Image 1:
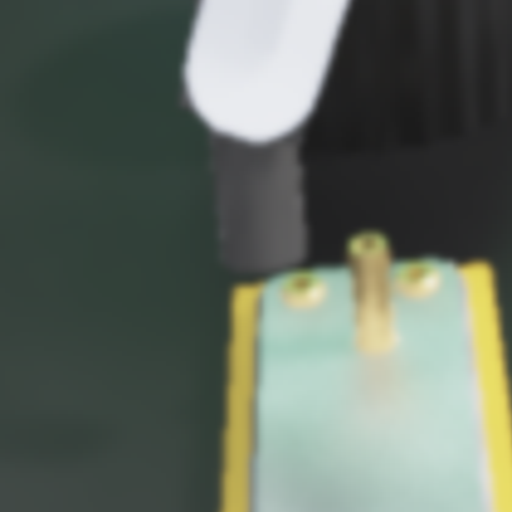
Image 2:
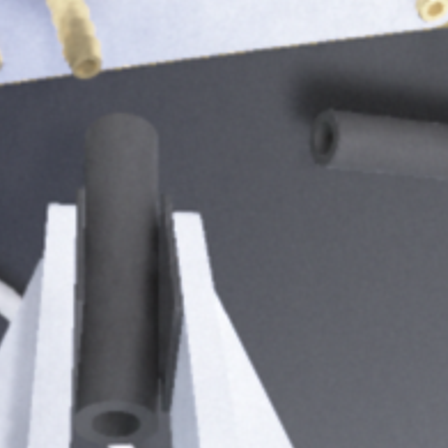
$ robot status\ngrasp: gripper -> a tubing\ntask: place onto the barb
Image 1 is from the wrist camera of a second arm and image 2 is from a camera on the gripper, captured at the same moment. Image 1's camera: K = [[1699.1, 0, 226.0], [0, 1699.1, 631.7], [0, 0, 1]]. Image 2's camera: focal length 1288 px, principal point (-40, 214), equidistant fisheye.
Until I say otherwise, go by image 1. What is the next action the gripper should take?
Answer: Tilt the tubing's rear end 14° to the near side, pivoting on its leading end. Move the tubing 11 mm right and 3 mm to the far side. Then guide it straight on.
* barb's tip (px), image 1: (367, 245)
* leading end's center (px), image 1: (264, 260)
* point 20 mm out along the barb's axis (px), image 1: (352, 63)
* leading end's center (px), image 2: (121, 137)
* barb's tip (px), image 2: (87, 66)
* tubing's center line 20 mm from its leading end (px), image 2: (119, 271)
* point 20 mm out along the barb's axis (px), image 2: (129, 200)
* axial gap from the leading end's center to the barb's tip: 2 mm
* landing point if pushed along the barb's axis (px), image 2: (117, 126)
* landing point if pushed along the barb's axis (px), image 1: (266, 275)
